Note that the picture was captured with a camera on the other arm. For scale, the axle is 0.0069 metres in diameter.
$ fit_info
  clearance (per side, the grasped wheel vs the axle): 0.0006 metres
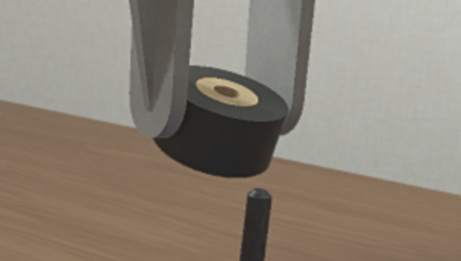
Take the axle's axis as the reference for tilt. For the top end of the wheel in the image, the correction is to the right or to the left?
left
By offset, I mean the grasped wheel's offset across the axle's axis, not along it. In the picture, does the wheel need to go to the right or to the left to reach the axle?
It needs to go to the right.
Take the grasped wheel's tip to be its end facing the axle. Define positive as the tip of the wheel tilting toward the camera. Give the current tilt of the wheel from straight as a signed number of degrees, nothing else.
-14
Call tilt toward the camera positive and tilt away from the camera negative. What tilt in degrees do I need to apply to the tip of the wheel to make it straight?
+14°
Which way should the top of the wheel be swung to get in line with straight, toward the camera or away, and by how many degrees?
Away from the camera, 14°
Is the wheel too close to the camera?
No.
